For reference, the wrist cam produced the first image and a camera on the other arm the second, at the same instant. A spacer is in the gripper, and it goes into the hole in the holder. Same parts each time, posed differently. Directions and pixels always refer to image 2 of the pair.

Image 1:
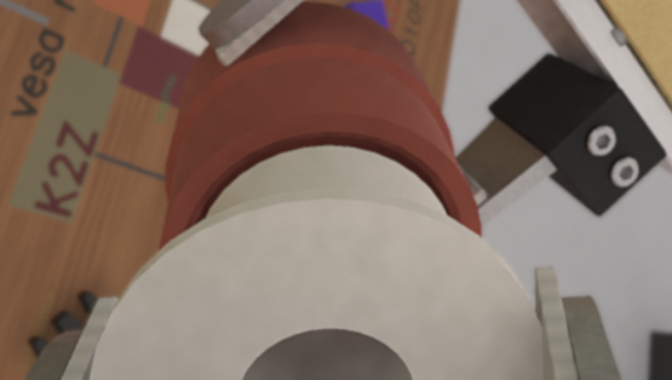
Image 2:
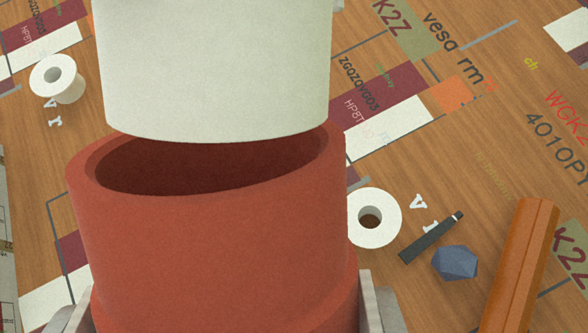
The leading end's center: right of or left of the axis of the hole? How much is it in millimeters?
Right, 2.2 mm
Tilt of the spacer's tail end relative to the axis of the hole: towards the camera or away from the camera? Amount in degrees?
Away, 1°
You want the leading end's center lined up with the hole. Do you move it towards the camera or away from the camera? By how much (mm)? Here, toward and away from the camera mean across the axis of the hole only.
Away, 2.2 mm
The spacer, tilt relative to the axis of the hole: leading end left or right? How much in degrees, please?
Left, 5°

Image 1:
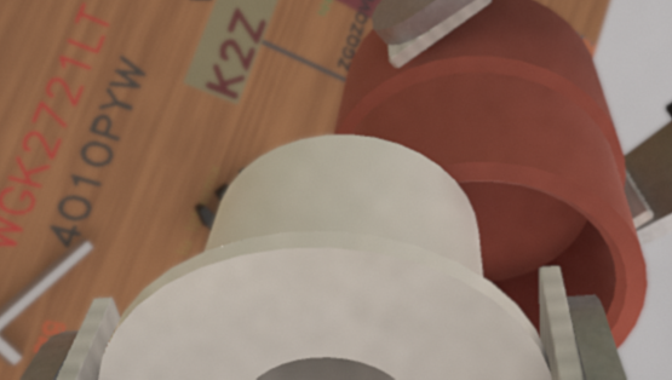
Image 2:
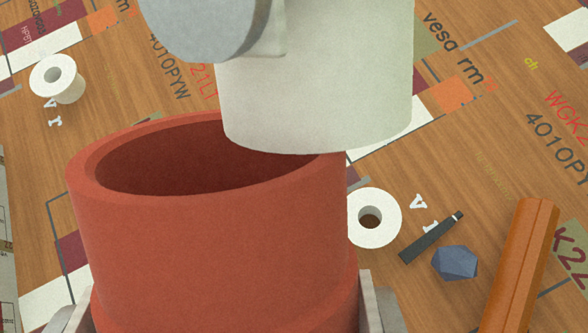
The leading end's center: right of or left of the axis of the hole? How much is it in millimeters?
Right, 17.7 mm
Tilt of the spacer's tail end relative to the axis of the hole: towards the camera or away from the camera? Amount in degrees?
Towards, 2°
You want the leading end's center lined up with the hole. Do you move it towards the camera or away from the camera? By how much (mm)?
Towards, 6.5 mm
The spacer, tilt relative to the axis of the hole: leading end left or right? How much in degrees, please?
Right, 1°

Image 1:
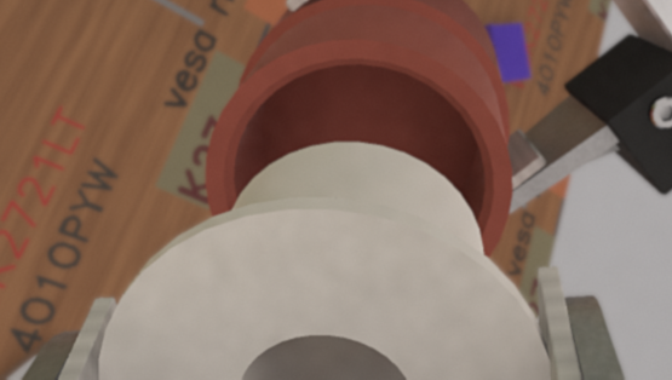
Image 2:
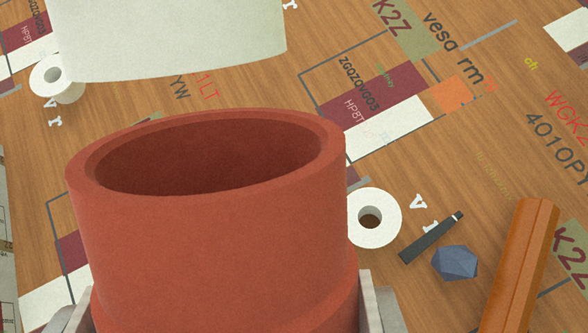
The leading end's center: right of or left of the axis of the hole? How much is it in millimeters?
Left, 2.5 mm
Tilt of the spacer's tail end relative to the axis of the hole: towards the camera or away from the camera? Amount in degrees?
Away, 3°
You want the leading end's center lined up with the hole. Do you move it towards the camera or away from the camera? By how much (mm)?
Towards, 2.3 mm
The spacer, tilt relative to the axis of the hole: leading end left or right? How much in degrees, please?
Right, 2°

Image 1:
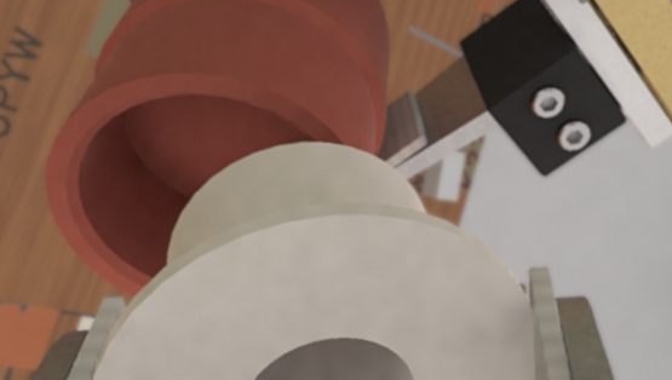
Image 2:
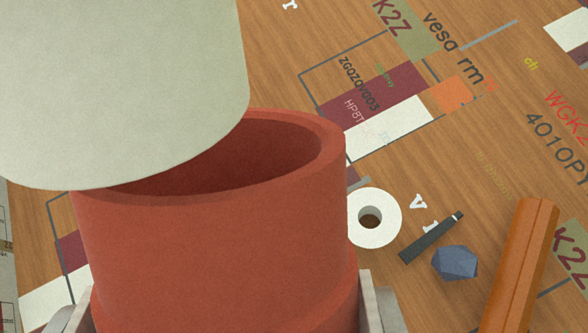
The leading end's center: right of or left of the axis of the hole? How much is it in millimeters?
Left, 10.7 mm
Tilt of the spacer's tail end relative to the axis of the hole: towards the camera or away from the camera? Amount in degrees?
Towards, 15°
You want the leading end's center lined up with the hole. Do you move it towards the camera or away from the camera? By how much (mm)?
Away, 8.3 mm
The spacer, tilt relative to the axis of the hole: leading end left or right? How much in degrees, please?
Right, 5°
